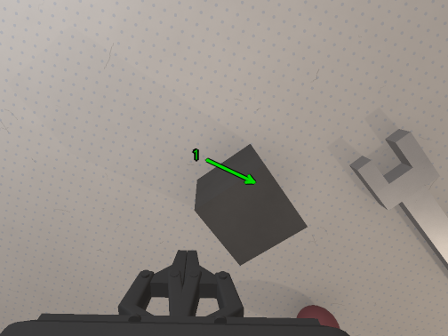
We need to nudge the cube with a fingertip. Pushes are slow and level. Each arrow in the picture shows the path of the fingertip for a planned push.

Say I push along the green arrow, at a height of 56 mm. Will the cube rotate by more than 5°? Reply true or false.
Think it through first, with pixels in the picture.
The push goes from (207, 160) to (253, 182).
In the picture, it goes mostly right.
The center of mass is at (245, 200). Projected to the push's height, it's at (249, 213).
The push's line passes above the center of mass.
Pushing right, above the center of mass, turns it clockwise.
Answer: true
